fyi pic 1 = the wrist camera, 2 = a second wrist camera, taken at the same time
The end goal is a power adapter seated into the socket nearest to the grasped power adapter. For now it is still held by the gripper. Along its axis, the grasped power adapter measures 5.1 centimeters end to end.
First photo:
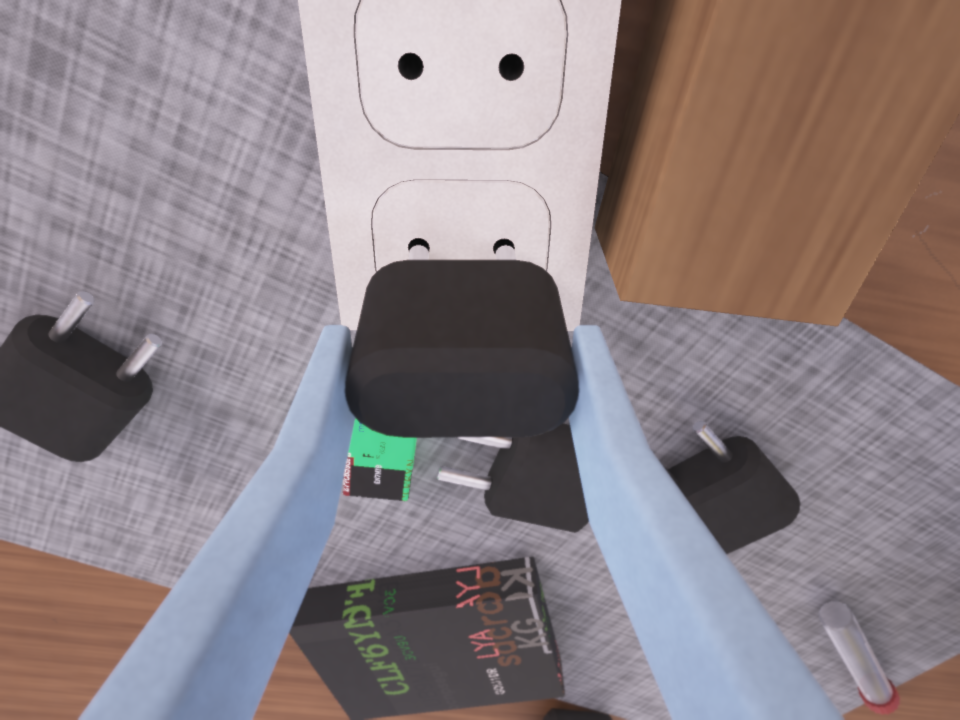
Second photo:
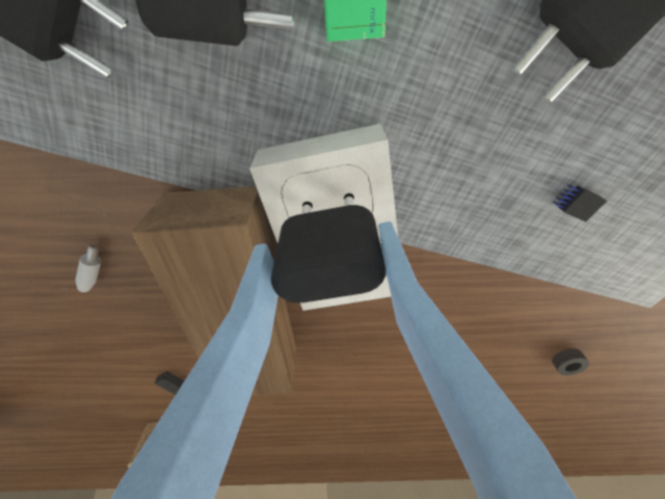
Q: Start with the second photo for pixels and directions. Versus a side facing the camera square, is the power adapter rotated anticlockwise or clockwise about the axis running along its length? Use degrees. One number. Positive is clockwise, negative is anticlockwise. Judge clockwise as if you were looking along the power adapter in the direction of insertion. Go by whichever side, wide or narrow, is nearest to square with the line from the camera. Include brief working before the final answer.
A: Across its leading end, its midline runs from [302, 209] to [353, 199]
Square to the camera, that would run from [301, 204] to [353, 204]
So it's rolled about 12° anticlockwise
=> -12

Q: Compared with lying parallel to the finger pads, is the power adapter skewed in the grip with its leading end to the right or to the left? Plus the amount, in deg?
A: 0°

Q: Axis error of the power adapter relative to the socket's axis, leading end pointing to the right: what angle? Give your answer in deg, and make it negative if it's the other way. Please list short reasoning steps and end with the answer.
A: Leading end at [327, 204]
50 mm back along its center line: [328, 281]
If it were straight, that would be at [329, 281]
The difference has a component of 1.1 px to the left
At about 3.11 px/mm, that's 1.1 / 3.11 = 0.4 mm
Its rear end leans asin(0.4 / 50) = 0° that way
=> 0
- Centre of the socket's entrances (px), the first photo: [461, 248]
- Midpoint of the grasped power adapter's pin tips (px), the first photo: [462, 253]
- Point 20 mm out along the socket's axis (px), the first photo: [460, 294]
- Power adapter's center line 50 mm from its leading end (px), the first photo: [462, 401]
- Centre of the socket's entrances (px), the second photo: [328, 201]
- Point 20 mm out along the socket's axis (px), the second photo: [328, 226]
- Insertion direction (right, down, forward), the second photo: [-0.02, -0.60, 0.80]
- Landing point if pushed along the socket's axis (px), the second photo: [327, 202]
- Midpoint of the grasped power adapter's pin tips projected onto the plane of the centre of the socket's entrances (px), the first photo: [462, 248]

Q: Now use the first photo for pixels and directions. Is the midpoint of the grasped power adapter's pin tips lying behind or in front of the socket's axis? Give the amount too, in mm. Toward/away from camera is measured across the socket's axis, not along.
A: 0.0 mm

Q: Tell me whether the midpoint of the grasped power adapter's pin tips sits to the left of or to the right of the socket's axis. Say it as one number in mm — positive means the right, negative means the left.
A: +0.2

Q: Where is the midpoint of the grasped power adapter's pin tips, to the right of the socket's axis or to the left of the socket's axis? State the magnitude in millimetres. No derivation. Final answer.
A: Right, 0.2 mm

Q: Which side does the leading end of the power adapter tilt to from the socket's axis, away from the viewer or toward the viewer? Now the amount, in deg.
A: 0°

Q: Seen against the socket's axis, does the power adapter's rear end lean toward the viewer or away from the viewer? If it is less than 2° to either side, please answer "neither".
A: neither
